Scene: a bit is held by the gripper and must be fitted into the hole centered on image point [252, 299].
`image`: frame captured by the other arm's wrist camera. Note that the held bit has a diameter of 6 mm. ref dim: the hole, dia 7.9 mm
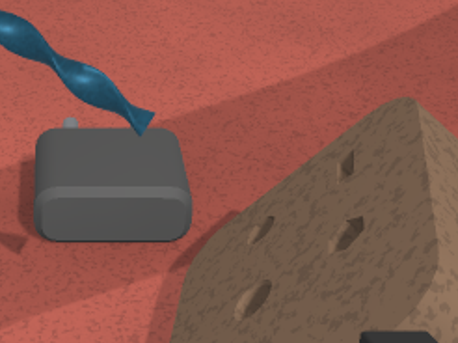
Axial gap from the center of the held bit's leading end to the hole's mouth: 35.5 mm
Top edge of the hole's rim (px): [267, 283]
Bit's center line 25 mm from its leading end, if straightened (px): [36, 27]
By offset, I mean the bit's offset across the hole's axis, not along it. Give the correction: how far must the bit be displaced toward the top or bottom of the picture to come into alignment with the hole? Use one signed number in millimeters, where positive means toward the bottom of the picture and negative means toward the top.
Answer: +11.1 mm
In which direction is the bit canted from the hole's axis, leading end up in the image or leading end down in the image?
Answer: Up
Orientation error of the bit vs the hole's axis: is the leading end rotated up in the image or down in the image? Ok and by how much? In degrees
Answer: Up, 6°
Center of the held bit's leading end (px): [147, 124]
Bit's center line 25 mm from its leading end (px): [26, 41]
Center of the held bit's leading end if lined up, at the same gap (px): [103, 172]
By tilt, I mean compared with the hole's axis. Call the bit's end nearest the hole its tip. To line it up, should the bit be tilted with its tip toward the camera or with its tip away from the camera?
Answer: Tilt it 9° with its tip away from the camera.
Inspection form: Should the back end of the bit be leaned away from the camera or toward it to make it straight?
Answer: The back end should be leaned 9° toward the camera.
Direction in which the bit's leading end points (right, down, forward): [0.82, 0.57, -0.02]
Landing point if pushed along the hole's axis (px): [298, 255]
